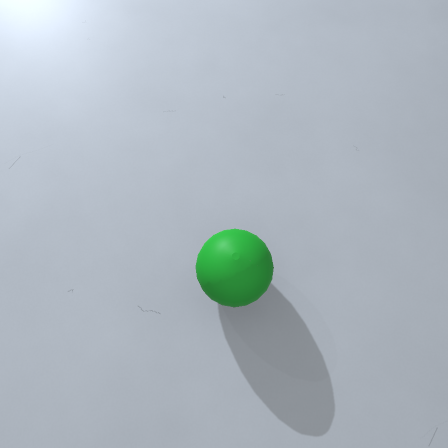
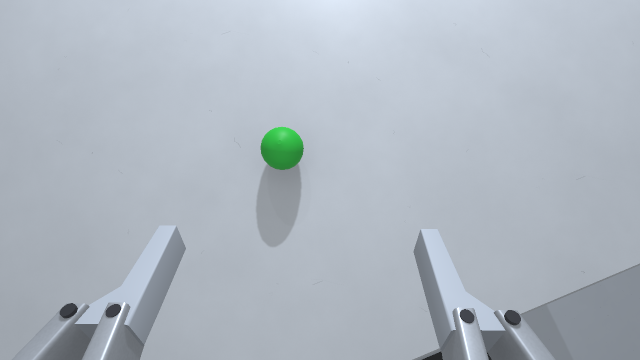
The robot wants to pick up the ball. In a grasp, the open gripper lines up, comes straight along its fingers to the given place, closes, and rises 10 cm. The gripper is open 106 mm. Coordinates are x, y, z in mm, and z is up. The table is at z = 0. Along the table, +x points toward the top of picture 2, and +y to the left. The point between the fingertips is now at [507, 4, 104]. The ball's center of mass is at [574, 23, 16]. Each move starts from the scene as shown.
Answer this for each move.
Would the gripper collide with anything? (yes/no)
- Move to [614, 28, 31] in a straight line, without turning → no
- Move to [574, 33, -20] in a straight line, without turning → yes
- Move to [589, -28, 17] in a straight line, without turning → yes
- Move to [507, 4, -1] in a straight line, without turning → yes
